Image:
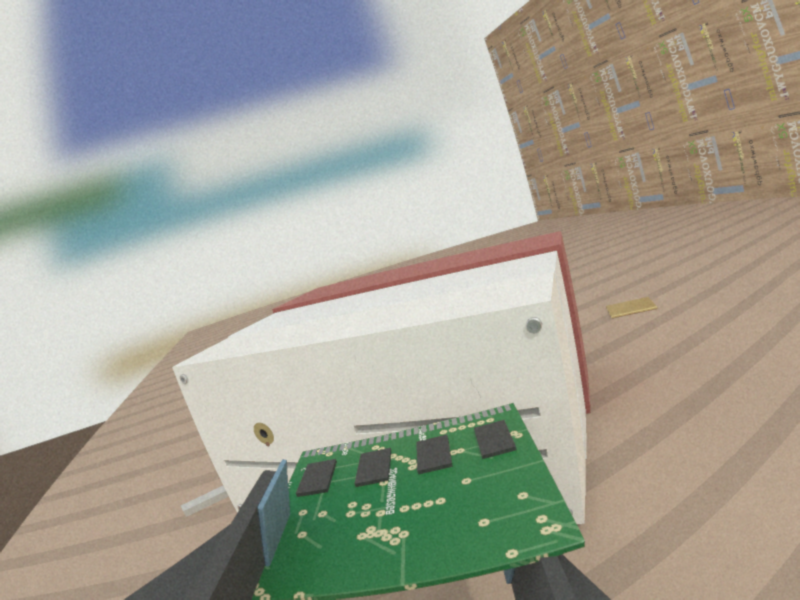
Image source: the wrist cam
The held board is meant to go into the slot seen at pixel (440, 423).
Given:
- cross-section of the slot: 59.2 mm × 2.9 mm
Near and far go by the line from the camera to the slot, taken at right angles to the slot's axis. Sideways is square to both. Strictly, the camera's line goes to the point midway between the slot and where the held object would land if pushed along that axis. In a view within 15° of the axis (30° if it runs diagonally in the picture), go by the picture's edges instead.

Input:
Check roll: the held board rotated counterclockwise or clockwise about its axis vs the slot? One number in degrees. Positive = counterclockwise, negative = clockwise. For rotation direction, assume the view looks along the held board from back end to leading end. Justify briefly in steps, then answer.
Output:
Across its leading end, its midline runs from (306, 452) to (510, 405)
Matched to the slot, that would run from (306, 453) to (510, 404)
So it's rolled about 1° clockwise
So: -1

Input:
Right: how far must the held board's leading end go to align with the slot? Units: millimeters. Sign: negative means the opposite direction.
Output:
6.9

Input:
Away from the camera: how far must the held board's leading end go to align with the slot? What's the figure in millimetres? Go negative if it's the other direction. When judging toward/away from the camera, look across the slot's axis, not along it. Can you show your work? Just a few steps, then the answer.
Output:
Leading end at (406, 432), slot at (440, 423)
Gap along the axis ≈ 16.9 mm
Pushed straight in, it lands at (425, 403)
Its miss has a component of 10.0 px toward the camera
Scale that way ≈ 2.82 px/mm
Offset = 10.0 / 2.82 = 3.5 mm
So: 3.5

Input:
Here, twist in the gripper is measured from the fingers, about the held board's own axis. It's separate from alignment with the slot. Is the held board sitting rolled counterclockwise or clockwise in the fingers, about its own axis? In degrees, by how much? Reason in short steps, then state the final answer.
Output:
Across its leading end, its midline runs from (306, 452) to (510, 405)
Square in the fingers, that would run from (300, 423) to (511, 436)
So it's rolled about 18° counterclockwise
So: counterclockwise, 18°

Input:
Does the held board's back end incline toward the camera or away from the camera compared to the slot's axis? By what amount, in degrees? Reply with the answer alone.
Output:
toward, 13°

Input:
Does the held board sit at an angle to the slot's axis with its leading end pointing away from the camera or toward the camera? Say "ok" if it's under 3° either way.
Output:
away
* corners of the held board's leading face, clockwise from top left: (305, 450), (510, 403), (511, 408), (307, 455)
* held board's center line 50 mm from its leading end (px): (402, 564)
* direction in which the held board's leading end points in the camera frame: [0.02, -0.19, 0.98]
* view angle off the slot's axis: 34°
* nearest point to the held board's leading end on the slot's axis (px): (423, 454)
